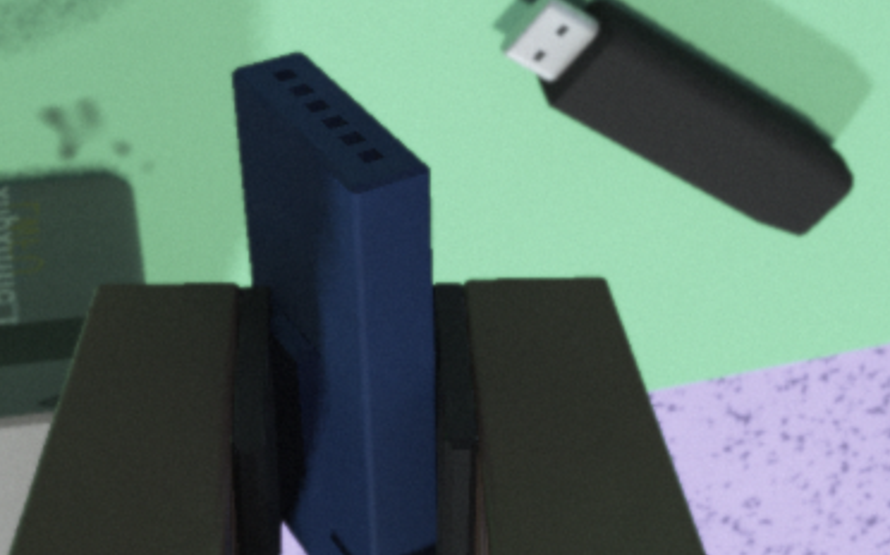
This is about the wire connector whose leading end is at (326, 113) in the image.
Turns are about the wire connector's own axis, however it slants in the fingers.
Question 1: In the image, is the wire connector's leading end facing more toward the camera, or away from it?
Toward

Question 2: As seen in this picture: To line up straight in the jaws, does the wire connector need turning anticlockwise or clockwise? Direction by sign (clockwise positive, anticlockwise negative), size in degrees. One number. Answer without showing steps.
26

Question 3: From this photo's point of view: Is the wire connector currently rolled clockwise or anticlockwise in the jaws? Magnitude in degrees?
Anticlockwise, 26°

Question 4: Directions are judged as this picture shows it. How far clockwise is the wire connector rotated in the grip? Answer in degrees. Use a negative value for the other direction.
-26
